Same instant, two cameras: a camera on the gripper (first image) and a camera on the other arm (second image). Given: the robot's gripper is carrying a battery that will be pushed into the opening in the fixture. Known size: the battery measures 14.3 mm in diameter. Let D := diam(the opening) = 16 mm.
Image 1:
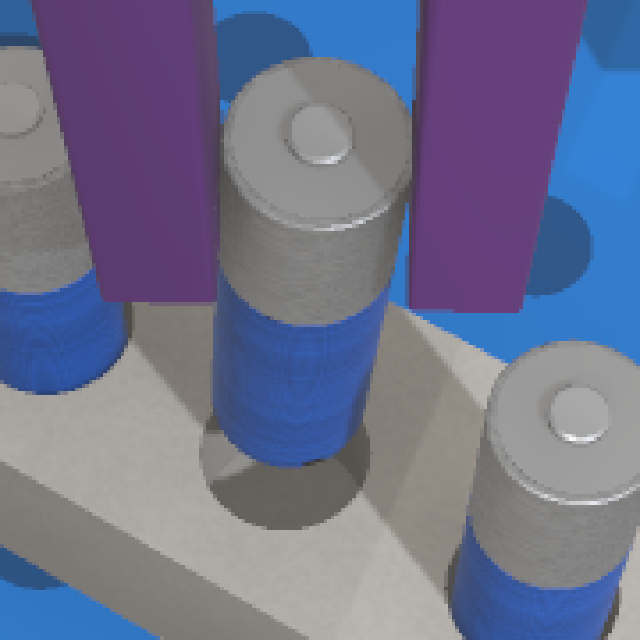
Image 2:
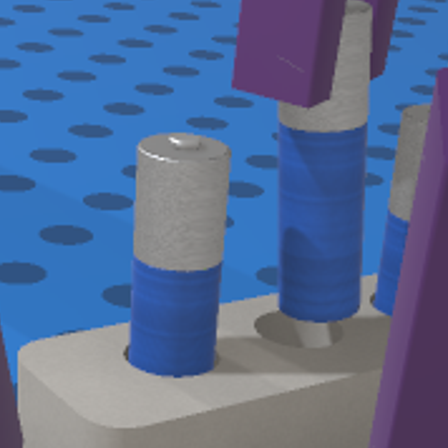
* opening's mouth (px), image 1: (285, 451)
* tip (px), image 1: (288, 396)
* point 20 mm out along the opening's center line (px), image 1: (286, 351)
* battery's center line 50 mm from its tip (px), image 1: (320, 139)
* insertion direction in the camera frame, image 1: [-0.04, 0.48, 0.88]
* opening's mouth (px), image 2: (299, 328)
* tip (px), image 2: (319, 307)
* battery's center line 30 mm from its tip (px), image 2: (322, 135)
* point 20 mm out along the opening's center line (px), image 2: (311, 219)
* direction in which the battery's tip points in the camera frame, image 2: [0.01, 0.84, 0.54]
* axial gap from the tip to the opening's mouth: 5 mm
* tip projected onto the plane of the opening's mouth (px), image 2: (315, 333)
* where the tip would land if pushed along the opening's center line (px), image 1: (288, 420)
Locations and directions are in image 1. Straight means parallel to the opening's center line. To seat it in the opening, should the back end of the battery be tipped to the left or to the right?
left
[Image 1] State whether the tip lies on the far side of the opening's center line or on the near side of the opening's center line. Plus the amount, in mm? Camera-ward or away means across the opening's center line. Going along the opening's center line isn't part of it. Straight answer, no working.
far side, 3 mm
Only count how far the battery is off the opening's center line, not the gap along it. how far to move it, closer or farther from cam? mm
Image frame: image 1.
closer, 3 mm
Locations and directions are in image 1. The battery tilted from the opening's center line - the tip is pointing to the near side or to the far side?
far side
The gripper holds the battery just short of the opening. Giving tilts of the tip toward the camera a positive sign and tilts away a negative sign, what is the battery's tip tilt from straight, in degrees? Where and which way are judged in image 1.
-5°
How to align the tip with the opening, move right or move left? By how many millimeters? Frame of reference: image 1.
0 mm
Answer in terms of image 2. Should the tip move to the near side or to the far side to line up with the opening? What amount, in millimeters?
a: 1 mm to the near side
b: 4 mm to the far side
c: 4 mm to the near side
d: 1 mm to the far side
d
